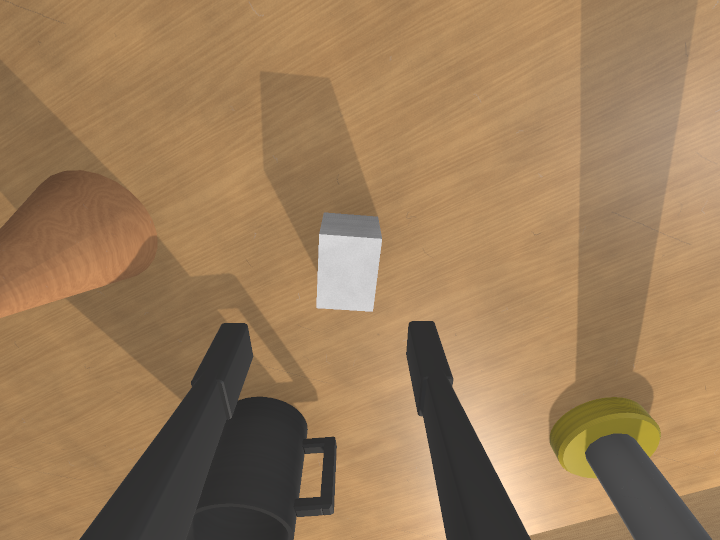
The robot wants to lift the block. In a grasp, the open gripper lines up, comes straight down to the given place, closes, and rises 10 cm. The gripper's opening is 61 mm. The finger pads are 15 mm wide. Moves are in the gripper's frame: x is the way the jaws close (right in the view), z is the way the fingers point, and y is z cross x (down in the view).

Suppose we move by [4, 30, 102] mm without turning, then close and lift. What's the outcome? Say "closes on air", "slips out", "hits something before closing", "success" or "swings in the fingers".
success

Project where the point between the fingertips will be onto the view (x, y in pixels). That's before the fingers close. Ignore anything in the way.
[346, 278]

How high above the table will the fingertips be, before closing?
13 mm

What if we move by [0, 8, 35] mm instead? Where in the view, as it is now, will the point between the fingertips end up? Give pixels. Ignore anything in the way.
[334, 307]

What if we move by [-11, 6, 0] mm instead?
[303, 352]
